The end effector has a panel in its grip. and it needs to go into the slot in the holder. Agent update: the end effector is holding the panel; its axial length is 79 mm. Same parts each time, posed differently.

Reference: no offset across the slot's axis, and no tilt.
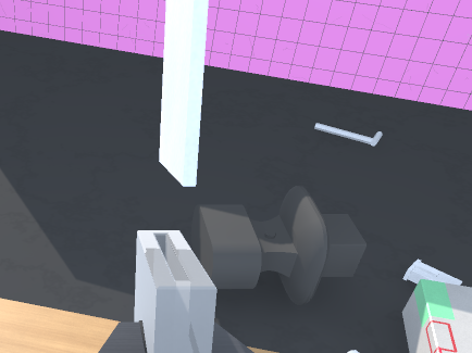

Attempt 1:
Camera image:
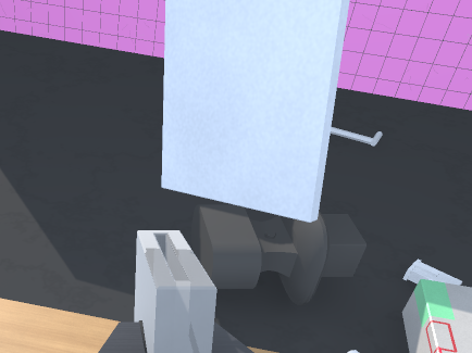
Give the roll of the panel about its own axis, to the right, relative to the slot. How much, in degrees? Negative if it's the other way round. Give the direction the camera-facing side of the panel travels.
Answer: 39
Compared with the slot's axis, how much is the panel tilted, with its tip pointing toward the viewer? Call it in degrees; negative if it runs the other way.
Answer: -5
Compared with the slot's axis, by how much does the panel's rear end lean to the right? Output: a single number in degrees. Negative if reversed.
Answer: -1
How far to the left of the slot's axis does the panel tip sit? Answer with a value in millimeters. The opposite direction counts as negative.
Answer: -11.5
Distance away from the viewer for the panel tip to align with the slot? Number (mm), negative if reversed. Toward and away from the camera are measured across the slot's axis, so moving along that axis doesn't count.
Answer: 0.8
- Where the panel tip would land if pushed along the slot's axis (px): [226, 257]

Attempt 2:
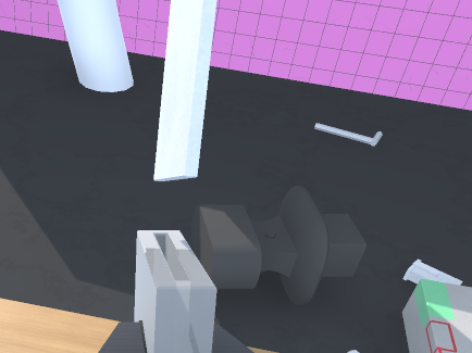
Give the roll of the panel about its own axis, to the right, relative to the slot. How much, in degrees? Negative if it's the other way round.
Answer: 2
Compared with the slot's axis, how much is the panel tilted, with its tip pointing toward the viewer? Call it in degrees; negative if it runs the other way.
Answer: 10
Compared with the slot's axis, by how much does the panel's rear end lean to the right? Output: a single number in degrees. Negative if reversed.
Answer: 3
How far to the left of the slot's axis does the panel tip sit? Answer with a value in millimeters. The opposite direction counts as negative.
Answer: 0.5
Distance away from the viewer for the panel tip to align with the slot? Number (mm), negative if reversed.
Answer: -2.7
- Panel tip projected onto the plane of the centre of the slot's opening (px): [168, 250]

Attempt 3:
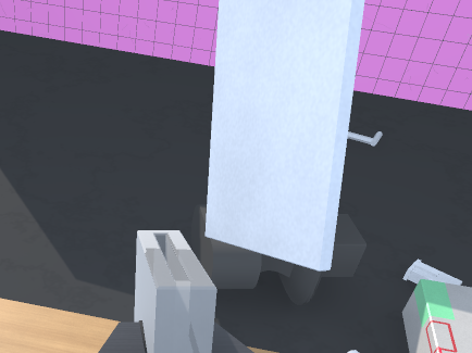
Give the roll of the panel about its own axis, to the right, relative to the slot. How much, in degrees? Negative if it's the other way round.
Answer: 19
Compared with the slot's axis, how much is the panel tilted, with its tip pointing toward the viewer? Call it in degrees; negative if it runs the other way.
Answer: 4
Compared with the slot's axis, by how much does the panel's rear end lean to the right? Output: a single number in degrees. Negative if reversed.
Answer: -1
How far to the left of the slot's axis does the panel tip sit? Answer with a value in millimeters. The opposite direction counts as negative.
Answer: -17.2
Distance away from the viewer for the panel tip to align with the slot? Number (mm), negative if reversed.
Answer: 8.3
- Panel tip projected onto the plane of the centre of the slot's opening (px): [256, 269]

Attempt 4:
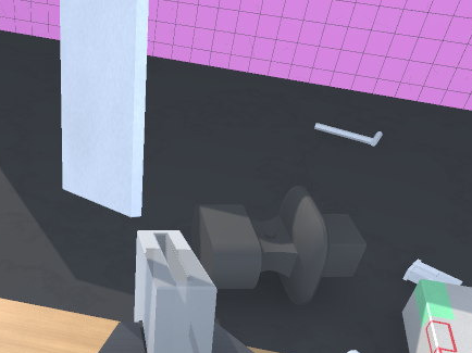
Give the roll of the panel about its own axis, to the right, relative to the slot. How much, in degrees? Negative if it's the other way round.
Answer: 23
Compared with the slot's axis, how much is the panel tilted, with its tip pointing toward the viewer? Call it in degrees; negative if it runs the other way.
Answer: 0
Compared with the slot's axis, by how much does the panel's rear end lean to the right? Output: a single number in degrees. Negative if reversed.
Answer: 0
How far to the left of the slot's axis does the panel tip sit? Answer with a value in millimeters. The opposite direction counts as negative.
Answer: 15.9
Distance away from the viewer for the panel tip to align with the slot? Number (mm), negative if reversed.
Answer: -6.6
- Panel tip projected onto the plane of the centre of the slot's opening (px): [97, 244]

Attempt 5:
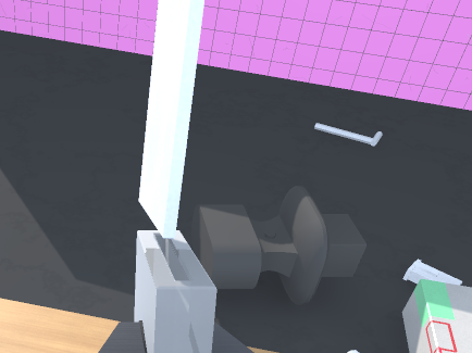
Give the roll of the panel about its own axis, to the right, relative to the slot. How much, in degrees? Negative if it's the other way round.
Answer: 2
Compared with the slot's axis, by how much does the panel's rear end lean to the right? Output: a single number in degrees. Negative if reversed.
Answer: 4
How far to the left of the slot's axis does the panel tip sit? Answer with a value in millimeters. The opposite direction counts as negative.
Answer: 3.7
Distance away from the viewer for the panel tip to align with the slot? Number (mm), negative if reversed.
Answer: -2.5
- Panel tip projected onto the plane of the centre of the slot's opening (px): [152, 250]

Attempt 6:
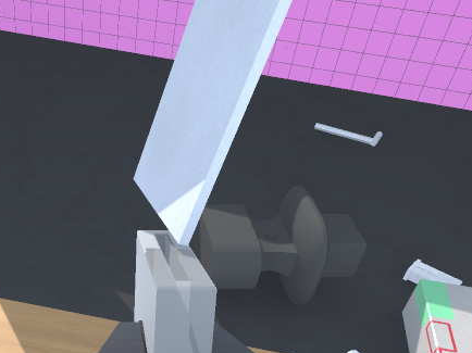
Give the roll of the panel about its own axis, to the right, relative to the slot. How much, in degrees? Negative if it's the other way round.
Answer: 13
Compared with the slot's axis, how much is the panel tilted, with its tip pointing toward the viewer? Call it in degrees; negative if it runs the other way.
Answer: -8
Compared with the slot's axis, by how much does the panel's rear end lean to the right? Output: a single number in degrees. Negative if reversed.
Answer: 18
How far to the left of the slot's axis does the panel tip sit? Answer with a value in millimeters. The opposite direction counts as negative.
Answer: 3.3
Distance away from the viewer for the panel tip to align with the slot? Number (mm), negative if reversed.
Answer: -17.7
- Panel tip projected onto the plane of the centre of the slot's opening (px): [156, 233]

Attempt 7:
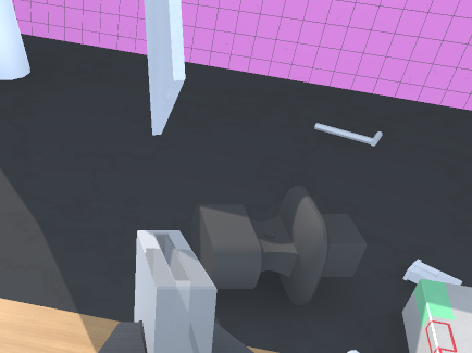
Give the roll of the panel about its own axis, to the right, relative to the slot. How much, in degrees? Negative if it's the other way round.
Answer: 1
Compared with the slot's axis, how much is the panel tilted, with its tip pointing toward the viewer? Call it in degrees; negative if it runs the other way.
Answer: 19
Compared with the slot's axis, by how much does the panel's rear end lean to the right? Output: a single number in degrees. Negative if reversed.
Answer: -6
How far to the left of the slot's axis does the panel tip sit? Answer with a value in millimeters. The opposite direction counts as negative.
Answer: 2.3
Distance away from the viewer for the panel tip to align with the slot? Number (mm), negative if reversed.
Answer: -15.3
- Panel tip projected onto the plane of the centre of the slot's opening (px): [160, 236]
